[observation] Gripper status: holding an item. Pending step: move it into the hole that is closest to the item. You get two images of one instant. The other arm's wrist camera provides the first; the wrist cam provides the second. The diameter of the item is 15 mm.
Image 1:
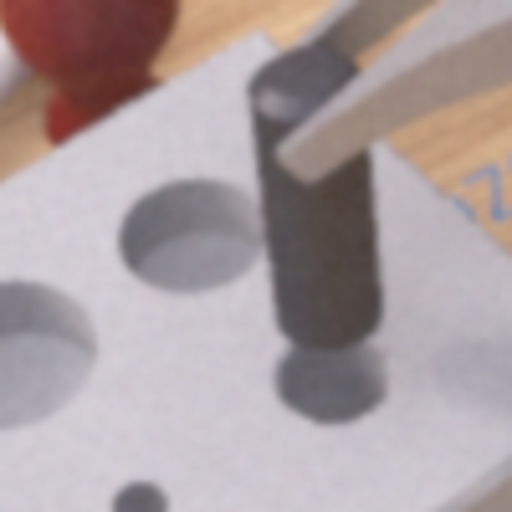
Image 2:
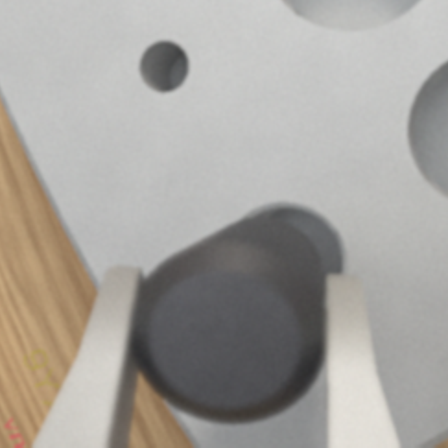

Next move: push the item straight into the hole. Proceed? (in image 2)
No. Swing the item's tail end 11° to the left, pivoting on its tip. Then slide it straight in.
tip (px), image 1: (330, 324)
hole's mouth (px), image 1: (333, 375)
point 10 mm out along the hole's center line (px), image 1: (330, 332)
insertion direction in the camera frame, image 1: [0.04, 0.56, 0.83]
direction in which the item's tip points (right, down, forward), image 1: [0.07, 0.70, 0.71]
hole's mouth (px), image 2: (284, 262)
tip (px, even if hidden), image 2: (262, 273)
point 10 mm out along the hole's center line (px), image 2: (266, 271)
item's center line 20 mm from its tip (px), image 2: (249, 296)
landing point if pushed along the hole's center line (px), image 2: (284, 263)
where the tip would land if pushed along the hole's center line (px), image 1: (334, 375)
